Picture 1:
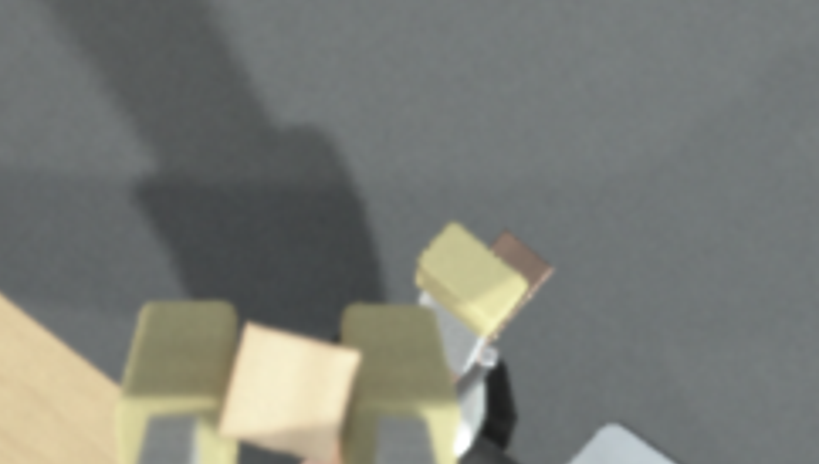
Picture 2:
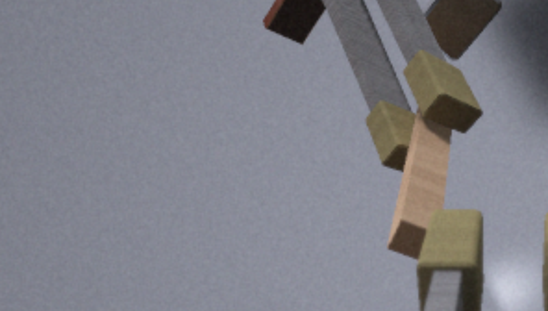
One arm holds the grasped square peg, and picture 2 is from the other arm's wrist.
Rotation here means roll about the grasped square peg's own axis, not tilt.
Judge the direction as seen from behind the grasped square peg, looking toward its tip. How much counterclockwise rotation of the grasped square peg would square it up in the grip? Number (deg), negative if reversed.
+14
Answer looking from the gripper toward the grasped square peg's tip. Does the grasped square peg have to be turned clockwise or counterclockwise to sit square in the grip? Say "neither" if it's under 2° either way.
counterclockwise
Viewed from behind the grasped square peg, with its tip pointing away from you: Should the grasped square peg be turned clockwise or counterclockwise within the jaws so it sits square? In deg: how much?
counterclockwise, 14°
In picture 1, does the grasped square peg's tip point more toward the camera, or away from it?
away
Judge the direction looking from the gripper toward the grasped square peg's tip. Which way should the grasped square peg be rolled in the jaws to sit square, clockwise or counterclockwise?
counterclockwise
